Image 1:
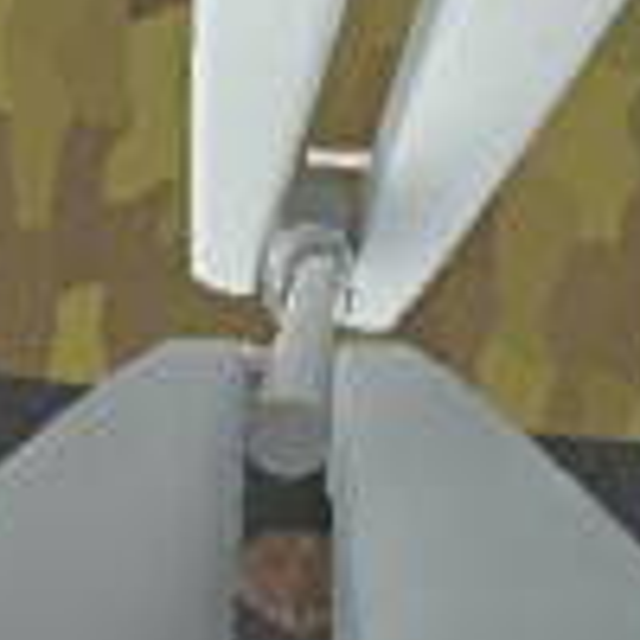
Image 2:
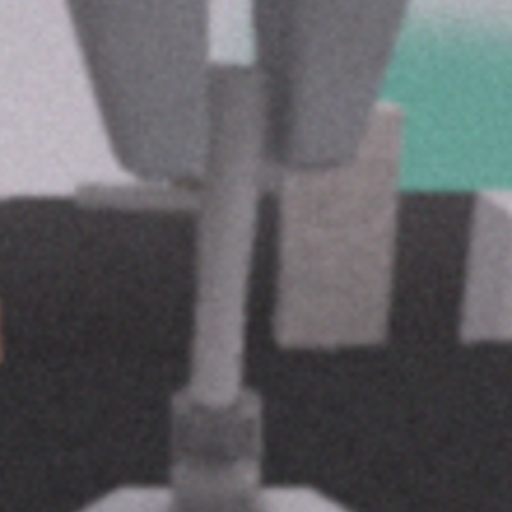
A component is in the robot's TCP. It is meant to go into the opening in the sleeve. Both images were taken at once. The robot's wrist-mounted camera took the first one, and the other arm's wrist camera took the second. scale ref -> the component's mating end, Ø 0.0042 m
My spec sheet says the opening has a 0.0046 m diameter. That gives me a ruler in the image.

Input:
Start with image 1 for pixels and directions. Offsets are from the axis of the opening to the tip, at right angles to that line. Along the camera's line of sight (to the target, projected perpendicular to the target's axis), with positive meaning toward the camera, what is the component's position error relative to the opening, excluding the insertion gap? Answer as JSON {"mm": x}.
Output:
{"mm": 2.5}
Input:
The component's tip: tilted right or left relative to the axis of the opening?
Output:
right
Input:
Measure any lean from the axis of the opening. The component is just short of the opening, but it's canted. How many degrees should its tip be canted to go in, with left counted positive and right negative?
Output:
+3.6°
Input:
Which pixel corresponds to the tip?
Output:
(318, 276)
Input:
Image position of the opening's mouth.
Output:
(308, 295)
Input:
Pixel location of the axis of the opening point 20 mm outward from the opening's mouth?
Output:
(304, 390)
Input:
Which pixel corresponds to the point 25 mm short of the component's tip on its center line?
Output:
(293, 406)
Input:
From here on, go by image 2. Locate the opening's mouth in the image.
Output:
(216, 398)
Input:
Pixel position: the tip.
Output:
(214, 398)
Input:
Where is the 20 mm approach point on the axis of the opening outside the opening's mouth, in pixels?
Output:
(217, 190)
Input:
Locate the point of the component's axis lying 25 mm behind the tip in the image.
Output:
(231, 124)
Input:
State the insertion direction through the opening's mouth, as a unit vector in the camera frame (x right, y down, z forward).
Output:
[0.01, 0.93, 0.37]
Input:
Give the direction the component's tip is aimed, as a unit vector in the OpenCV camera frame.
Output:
[-0.05, 0.94, 0.33]
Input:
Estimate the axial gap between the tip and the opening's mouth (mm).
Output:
1.3 mm
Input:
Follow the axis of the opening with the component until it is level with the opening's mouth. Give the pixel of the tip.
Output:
(214, 410)
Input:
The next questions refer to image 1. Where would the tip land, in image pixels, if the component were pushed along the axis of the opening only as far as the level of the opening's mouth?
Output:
(318, 271)
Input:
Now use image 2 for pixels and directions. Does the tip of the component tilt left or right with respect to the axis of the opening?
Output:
left
